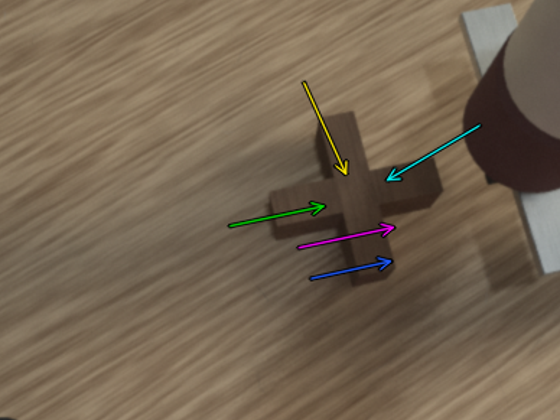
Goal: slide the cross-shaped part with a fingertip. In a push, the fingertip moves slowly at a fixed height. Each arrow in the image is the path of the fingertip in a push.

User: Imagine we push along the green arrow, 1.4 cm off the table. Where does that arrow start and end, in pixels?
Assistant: From (229, 226) to (323, 206)

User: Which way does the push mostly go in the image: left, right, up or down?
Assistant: right

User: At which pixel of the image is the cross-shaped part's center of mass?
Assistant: (352, 200)

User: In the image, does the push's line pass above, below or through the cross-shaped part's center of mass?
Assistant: Through it

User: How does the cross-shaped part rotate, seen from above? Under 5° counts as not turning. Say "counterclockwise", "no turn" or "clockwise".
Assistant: no turn
